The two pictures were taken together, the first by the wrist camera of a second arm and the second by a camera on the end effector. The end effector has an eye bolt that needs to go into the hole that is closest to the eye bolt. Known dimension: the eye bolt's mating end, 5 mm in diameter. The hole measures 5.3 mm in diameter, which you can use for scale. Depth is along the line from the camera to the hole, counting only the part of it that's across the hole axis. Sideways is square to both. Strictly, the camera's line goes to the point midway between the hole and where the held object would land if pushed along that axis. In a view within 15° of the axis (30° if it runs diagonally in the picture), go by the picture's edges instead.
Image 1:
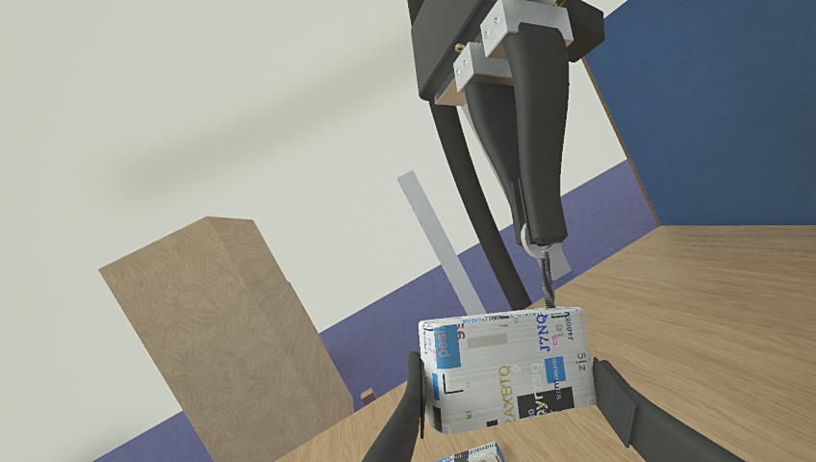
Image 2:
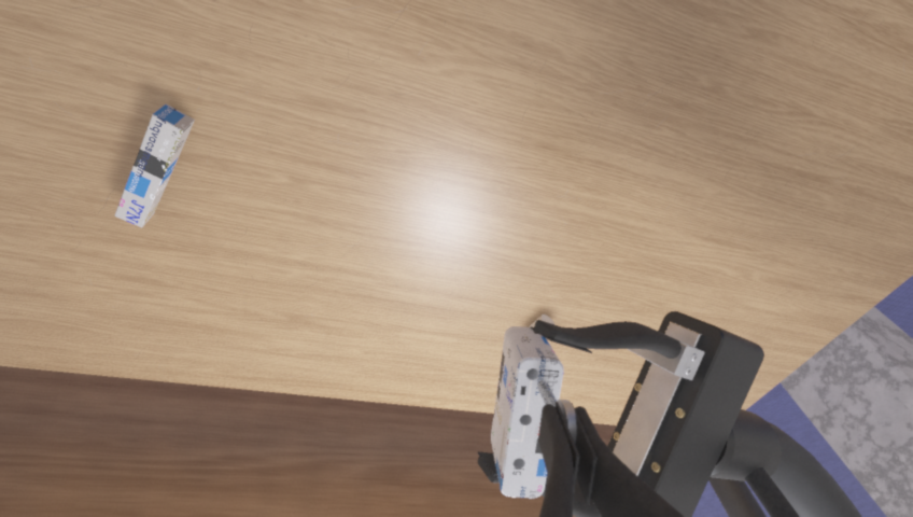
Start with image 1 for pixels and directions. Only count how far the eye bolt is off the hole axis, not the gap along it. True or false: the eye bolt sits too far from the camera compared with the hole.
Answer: False
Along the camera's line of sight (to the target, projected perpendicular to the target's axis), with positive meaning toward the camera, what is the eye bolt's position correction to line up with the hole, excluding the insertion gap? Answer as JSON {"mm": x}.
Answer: {"mm": -6.7}
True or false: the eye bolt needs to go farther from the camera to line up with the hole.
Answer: True
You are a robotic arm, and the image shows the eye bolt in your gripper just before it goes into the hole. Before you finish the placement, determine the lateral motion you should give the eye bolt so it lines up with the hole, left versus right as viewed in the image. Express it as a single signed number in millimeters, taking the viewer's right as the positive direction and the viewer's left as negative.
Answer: +0.7 mm
